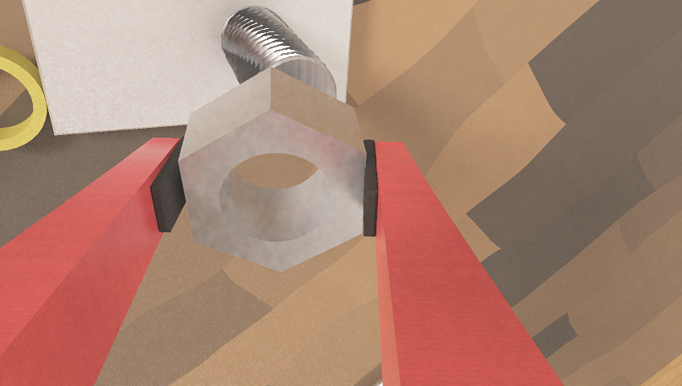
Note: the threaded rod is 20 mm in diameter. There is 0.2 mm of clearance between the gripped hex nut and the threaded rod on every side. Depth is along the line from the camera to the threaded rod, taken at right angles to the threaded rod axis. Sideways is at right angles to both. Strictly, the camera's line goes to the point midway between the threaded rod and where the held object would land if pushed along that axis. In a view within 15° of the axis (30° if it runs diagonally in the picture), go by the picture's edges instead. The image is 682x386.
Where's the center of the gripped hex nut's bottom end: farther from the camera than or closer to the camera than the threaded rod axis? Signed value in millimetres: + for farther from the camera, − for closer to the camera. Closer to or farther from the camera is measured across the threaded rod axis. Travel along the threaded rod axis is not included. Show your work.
Leading end at (276, 149), threaded rod at (296, 99)
Gap along the axis ≈ 11.4 mm
Pushed straight on, it lands at (264, 126)
Its miss has a component of 6.8 px farther from the camera
Scale that way ≈ 4.05 px/mm
Offset = 6.8 / 4.05 = 1.7 mm
Answer: 1.7
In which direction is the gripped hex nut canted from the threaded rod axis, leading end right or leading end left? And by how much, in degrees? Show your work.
Leading end at (276, 149)
10 mm back along its center line: (276, 177)
If it were straight, that would be at (288, 173)
The difference has a component of 12.5 px left
At about 5.21 px/mm, that's 12.5 / 5.21 = 2.4 mm
Its tail end leans asin(2.4 / 10) = 14° that way, so its leading end points right
Answer: right, 14°
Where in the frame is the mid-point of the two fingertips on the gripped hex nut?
(279, 158)
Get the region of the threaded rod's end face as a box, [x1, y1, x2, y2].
[256, 59, 335, 136]
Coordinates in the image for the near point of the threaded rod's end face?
(277, 65)
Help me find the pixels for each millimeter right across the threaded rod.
4.5
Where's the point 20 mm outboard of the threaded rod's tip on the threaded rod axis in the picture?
(324, 138)
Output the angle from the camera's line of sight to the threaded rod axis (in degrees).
27°
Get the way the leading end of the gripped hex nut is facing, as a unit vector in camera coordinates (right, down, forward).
[-0.10, -0.60, 0.79]
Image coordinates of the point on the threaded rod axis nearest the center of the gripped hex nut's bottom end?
(311, 120)
